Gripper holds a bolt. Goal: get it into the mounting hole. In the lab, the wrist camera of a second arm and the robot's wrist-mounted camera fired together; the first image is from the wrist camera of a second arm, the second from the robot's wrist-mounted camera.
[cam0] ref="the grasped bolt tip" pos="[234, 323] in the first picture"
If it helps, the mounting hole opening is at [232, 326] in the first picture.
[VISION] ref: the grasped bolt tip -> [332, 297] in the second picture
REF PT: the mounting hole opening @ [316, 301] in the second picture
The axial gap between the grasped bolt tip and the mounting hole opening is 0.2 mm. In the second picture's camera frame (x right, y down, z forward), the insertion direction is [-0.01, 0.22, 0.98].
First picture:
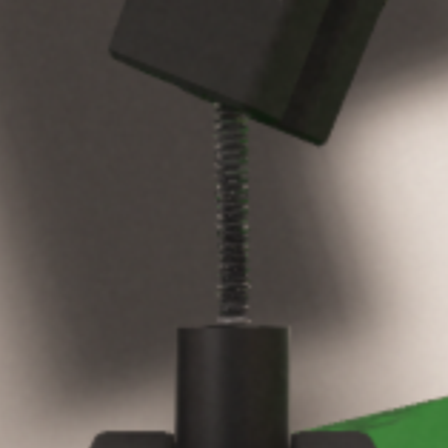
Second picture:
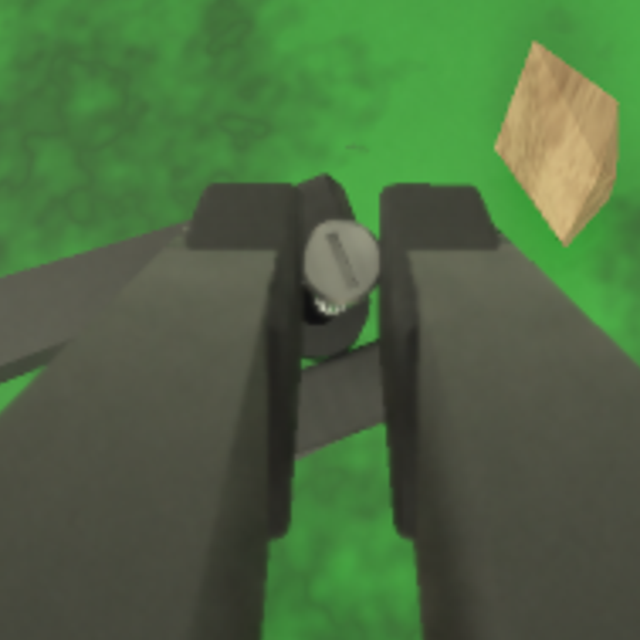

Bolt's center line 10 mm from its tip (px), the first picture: [232, 200]
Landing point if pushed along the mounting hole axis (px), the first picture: [234, 325]
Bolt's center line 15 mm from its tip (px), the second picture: [337, 279]
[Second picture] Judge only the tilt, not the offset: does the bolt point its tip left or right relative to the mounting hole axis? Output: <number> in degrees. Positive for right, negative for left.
-2
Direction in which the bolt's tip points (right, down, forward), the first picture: [0.02, 1.00, 0.04]
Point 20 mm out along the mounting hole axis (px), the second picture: [312, 283]
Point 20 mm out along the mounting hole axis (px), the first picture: [231, 74]
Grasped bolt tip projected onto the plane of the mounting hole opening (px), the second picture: [332, 297]
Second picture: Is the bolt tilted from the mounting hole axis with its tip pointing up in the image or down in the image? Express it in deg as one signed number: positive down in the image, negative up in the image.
1
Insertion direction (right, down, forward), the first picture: [0.00, 1.00, 0.07]
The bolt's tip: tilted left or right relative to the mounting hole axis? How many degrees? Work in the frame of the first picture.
1 deg right
